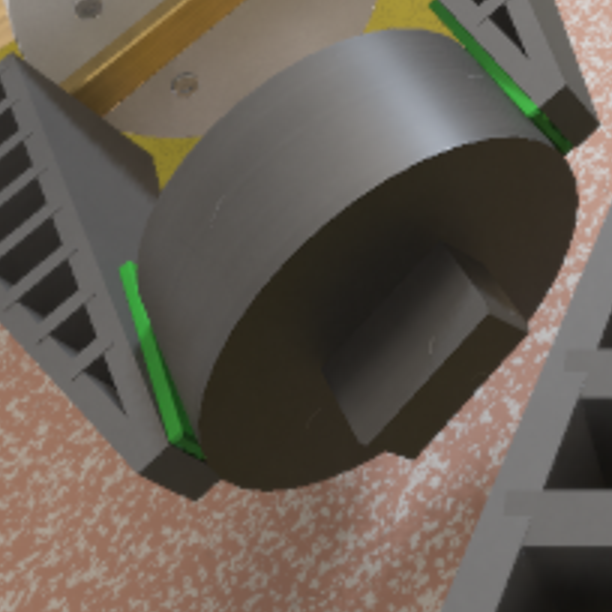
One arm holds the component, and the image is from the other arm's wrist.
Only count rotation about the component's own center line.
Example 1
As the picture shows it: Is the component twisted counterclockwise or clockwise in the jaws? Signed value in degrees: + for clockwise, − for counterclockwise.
-7
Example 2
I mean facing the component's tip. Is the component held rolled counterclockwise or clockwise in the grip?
Counterclockwise
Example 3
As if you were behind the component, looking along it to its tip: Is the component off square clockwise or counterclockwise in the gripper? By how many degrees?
Clockwise, 7°
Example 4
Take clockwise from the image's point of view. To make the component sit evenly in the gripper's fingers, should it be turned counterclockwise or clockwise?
Clockwise
